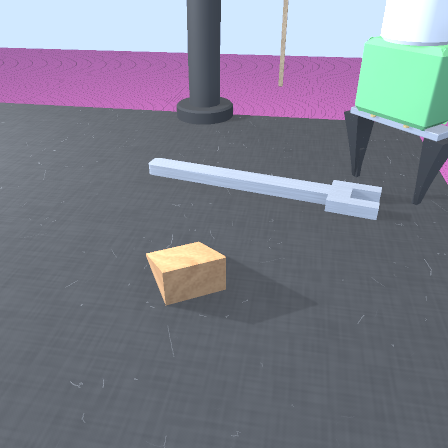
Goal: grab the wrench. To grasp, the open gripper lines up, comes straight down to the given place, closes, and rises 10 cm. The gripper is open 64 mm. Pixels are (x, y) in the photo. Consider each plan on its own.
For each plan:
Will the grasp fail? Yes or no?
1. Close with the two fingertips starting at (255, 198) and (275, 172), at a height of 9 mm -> No
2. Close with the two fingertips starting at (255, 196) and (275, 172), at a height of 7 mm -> No
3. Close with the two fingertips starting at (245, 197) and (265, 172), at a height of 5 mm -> No
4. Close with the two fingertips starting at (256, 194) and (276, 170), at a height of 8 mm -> No
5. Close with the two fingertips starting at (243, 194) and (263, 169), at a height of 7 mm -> No
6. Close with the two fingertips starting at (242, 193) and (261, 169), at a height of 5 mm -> No
